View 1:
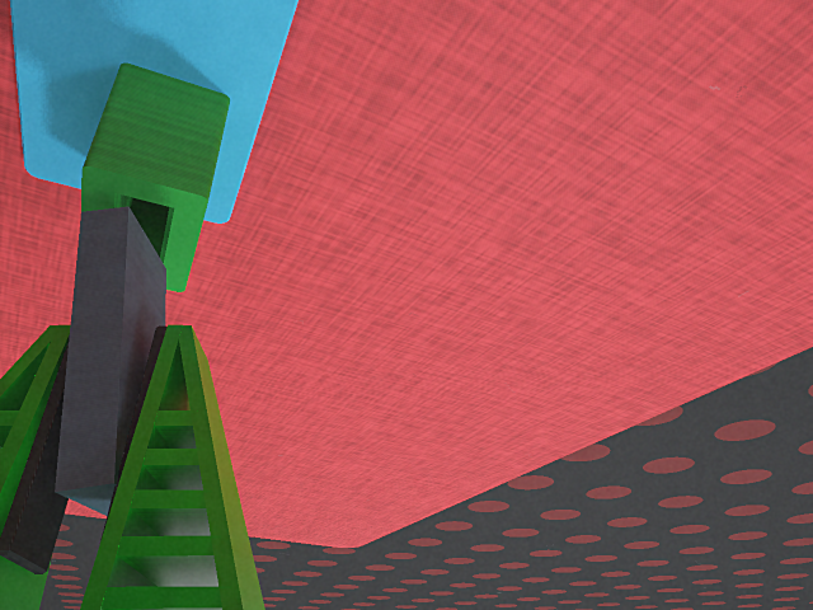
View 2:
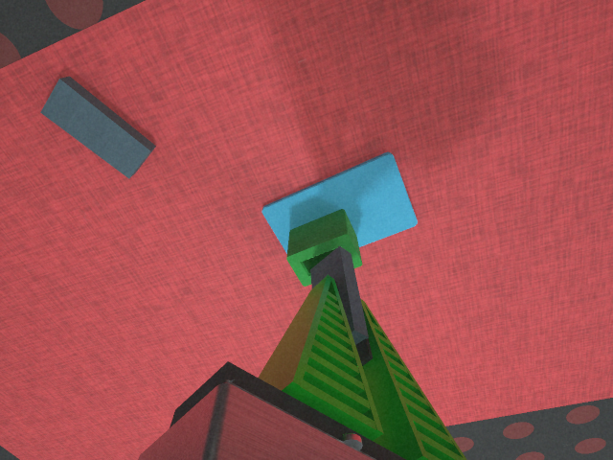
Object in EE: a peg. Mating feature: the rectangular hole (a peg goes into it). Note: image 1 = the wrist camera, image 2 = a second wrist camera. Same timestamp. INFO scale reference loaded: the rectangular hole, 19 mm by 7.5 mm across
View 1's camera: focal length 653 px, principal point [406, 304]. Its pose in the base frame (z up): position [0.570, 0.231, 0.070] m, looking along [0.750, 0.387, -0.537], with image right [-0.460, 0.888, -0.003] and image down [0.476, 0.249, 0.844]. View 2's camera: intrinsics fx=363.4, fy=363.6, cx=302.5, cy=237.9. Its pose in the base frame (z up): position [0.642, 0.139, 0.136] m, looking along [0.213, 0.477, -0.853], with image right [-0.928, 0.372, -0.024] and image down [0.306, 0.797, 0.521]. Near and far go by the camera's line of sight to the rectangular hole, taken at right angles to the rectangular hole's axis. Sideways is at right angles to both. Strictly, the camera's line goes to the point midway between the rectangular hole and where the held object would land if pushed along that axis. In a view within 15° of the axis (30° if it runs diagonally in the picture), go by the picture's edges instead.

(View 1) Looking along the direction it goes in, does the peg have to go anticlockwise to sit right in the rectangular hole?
No

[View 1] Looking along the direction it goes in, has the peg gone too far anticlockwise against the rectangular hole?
Yes

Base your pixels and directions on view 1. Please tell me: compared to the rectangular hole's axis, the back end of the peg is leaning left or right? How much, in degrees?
right, 10 deg

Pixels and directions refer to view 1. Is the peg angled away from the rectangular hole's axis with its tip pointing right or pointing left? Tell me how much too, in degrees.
left, 10 deg

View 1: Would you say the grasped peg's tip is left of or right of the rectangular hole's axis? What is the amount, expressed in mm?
left, 1.7 mm

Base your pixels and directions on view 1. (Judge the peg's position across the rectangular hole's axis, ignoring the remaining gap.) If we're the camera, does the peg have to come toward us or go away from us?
away from us
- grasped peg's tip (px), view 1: [127, 242]
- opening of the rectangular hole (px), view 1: [139, 237]
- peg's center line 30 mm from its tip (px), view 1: [118, 414]
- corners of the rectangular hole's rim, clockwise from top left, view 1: [119, 197], [168, 209], [156, 271], [114, 261]
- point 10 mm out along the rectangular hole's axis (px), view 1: [126, 284]
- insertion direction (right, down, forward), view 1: [0.00, -0.84, 0.54]
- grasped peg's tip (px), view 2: [330, 261]
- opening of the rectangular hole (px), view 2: [324, 261]
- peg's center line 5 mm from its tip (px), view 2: [331, 269]
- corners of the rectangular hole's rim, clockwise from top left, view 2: [302, 262], [340, 247], [347, 260], [309, 274]
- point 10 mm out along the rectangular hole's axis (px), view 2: [325, 274]
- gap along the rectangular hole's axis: 4.0 mm
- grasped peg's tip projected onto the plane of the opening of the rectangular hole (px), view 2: [330, 256]
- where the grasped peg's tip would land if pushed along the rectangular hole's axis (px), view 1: [132, 223]

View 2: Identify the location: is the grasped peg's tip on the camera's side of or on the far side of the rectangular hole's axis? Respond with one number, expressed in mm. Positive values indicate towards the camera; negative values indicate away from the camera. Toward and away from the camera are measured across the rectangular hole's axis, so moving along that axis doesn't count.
2.5

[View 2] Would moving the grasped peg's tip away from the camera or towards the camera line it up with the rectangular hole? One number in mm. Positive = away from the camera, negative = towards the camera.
2.5
